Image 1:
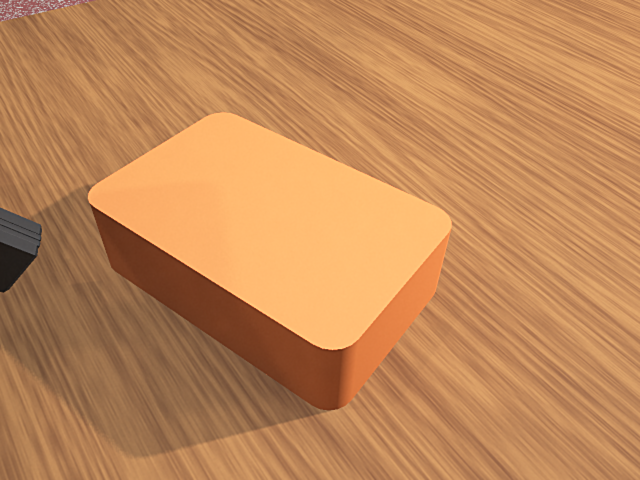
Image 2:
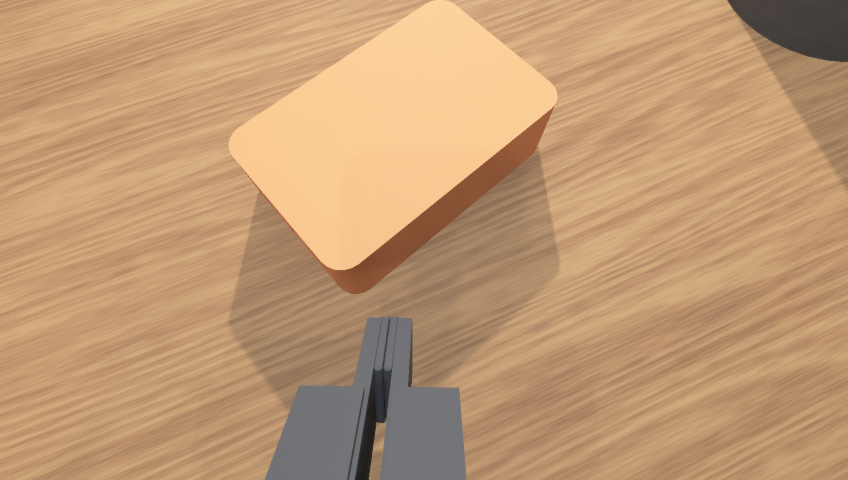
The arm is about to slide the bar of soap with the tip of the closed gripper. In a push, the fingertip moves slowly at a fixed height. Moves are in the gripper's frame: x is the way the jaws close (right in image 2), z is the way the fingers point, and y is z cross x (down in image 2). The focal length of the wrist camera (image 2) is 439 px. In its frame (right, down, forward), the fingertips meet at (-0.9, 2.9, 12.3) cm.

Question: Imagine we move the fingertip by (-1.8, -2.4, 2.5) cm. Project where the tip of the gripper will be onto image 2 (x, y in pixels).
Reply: (336, 226)

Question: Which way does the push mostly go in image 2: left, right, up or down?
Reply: up

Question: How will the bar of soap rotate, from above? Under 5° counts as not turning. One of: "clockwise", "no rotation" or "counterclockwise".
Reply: clockwise

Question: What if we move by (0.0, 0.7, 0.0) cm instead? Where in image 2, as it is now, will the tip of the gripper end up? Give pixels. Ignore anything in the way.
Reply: (391, 362)

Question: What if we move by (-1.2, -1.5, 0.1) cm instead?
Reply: (345, 294)
